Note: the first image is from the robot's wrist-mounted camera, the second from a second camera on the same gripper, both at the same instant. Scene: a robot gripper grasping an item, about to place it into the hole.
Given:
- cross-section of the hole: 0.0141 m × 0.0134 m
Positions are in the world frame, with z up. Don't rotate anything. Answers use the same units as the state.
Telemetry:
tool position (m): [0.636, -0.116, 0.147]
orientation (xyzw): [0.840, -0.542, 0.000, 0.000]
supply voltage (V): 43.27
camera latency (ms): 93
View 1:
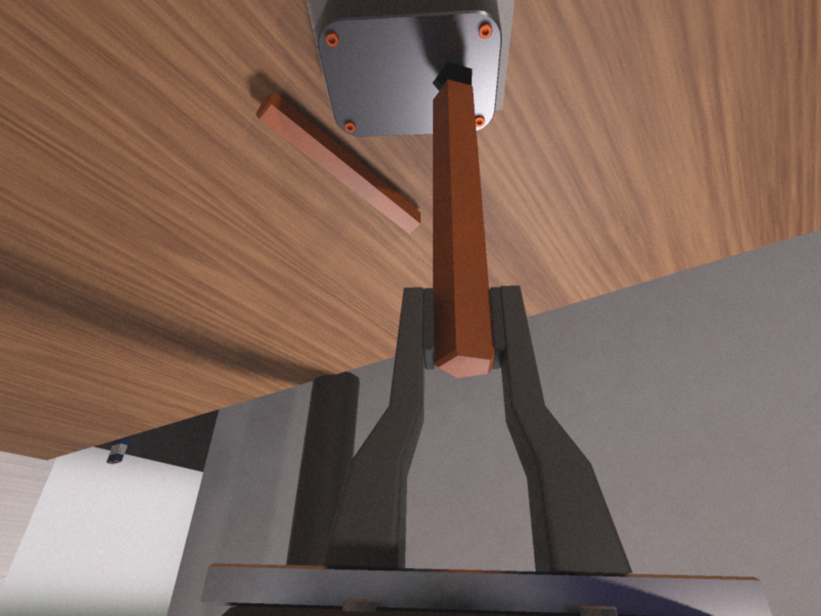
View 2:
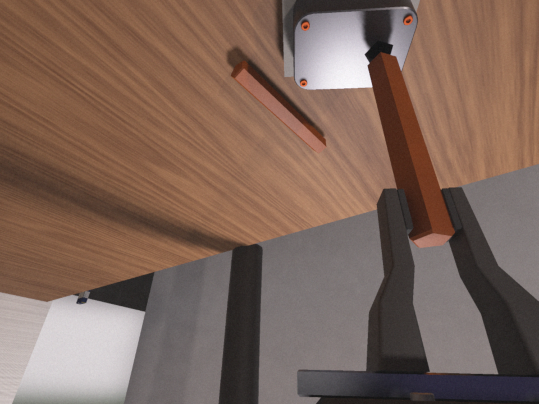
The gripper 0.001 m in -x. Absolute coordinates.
[0.635, -0.116, 0.147]

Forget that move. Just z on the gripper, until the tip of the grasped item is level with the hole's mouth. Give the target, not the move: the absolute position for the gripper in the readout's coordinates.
[0.636, -0.116, 0.139]
